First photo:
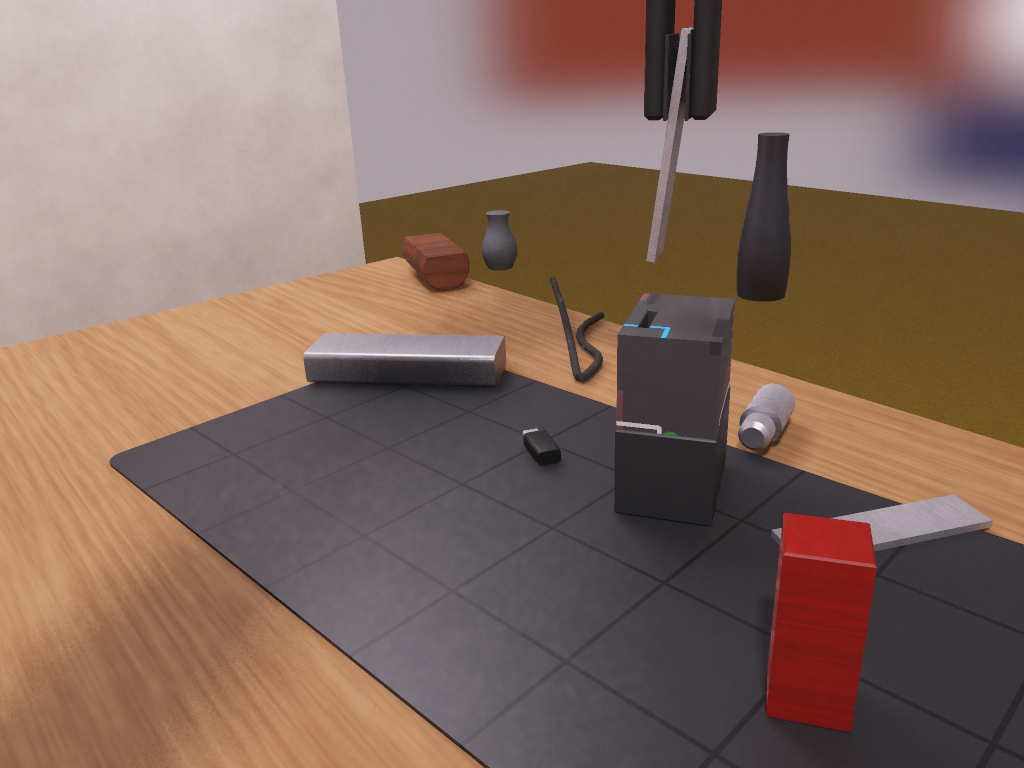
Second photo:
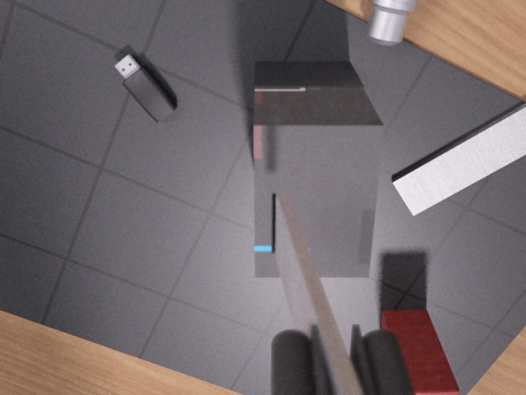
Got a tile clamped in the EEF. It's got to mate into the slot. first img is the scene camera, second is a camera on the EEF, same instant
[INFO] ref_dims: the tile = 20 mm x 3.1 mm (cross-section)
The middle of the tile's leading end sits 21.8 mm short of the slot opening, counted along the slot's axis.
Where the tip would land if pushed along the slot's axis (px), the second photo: [279, 189]
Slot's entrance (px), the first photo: [648, 318]
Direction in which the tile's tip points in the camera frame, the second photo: [-0.12, -0.45, 0.89]
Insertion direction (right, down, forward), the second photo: [0.00, -0.45, 0.89]

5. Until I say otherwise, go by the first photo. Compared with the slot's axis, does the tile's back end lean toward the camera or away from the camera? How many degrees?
1 degree toward

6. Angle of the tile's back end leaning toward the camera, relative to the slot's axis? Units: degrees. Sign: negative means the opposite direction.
1
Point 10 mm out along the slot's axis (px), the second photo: [279, 240]

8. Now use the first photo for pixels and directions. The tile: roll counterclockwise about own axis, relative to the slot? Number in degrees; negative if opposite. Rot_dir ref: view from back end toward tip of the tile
0

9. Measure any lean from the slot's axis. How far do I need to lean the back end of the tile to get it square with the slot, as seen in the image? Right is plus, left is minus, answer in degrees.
-7°

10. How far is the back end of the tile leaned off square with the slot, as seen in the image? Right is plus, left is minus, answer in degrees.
7°
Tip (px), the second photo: [281, 225]

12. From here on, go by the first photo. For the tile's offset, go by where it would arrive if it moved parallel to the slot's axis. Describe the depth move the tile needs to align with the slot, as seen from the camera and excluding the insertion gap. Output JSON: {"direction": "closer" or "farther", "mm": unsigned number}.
{"direction": "closer", "mm": 12}
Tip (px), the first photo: [655, 255]
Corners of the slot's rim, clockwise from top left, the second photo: [272, 194], [285, 194], [284, 252], [272, 252]
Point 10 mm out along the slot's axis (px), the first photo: [648, 293]
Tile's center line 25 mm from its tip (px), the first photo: [664, 191]
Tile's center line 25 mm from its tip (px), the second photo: [297, 278]
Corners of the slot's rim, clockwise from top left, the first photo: [648, 310], [657, 310], [648, 327], [637, 327]
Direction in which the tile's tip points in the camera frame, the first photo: [-0.07, 0.90, 0.43]
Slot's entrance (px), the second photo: [278, 223]

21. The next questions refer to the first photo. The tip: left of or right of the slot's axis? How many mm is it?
2 mm right

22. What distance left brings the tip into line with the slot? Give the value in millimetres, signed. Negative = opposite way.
2
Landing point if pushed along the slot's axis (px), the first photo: [653, 309]
